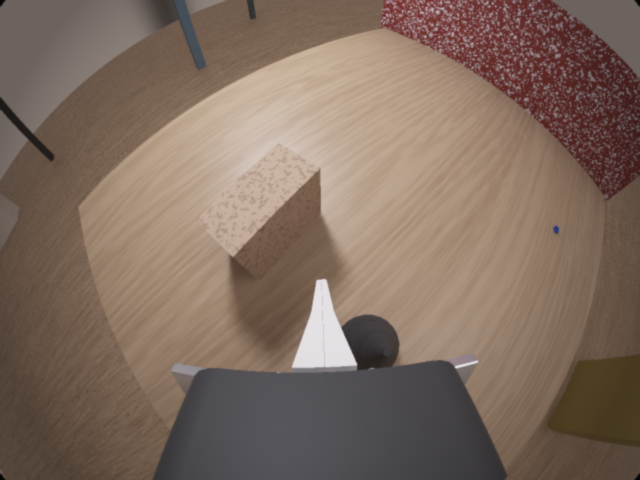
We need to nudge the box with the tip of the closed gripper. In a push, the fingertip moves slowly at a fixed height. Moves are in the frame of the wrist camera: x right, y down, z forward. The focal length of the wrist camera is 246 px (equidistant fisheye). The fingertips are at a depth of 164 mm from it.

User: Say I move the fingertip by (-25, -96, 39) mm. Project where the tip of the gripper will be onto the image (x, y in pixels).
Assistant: (292, 164)

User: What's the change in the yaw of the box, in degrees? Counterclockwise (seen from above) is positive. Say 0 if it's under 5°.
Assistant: 31
